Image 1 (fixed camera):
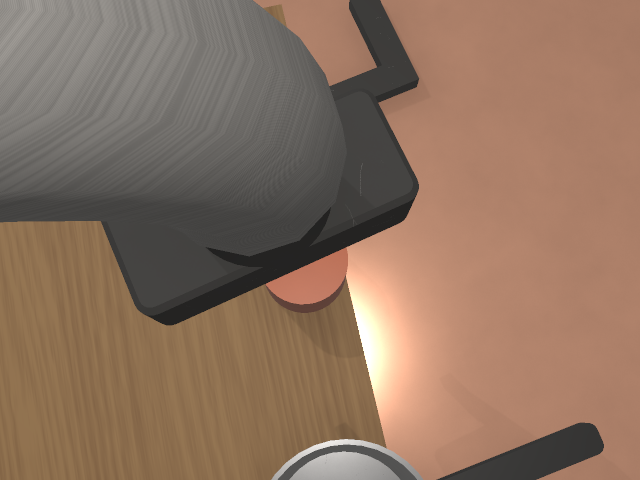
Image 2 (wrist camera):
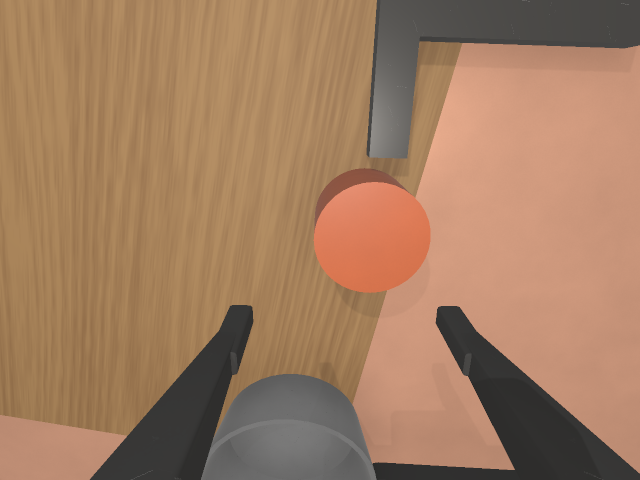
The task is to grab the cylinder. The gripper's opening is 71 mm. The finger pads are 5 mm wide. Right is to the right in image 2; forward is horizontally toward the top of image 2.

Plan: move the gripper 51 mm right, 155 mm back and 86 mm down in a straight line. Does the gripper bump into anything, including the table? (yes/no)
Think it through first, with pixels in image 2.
Path of the gripper's tip: (344, 314) to (403, 441)
Height above the table: 121 mm to 35 mm
After 142 mm, a finger hits the pan at (328, 428).
Answer: yes
